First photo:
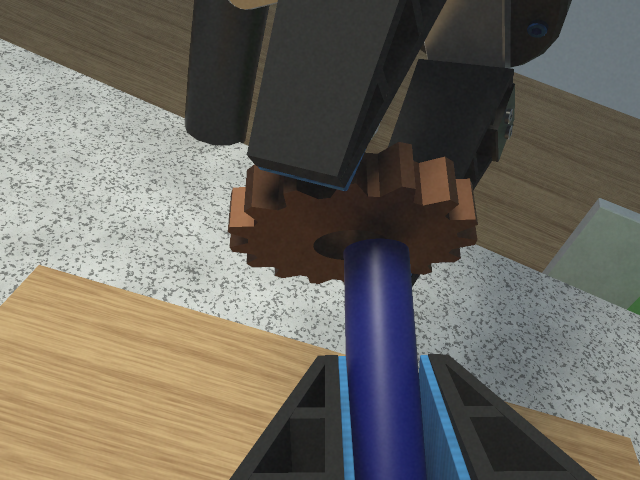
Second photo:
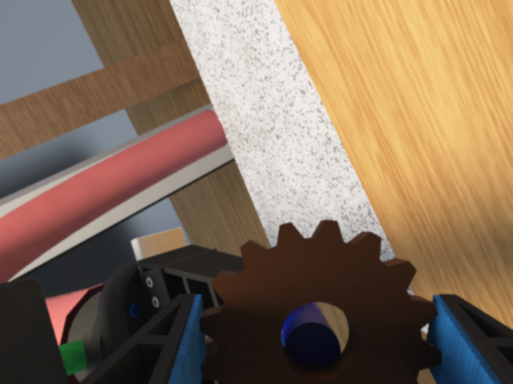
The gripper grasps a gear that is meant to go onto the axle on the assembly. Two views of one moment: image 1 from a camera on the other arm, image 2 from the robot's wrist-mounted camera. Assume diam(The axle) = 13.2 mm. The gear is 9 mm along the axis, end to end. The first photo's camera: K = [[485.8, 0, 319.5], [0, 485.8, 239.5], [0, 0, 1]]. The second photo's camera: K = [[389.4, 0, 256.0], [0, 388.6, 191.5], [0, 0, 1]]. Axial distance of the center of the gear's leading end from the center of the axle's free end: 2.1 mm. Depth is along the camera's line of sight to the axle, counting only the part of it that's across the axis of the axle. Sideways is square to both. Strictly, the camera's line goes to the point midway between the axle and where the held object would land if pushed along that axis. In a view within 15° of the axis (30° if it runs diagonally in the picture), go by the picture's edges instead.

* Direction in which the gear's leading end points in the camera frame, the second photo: [0.04, 0.10, 0.99]
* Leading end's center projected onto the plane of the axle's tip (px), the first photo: (351, 255)
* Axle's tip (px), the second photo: (312, 350)
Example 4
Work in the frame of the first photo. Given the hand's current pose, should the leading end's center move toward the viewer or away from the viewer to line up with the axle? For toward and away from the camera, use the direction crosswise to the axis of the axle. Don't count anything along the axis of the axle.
Toward
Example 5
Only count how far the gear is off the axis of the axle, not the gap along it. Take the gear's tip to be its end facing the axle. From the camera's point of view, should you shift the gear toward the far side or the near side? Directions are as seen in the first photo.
The near side
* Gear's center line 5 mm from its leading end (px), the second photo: (316, 336)
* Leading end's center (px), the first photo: (351, 246)
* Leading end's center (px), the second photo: (314, 330)
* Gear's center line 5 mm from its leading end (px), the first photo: (350, 224)
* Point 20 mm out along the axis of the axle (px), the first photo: (372, 167)
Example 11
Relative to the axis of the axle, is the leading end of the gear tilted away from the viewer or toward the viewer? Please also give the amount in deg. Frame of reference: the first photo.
0.0 degrees
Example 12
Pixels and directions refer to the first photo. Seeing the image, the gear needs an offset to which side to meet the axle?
The right
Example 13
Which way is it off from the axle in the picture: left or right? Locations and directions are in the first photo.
Left
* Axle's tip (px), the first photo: (376, 251)
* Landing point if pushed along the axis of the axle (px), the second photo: (313, 328)
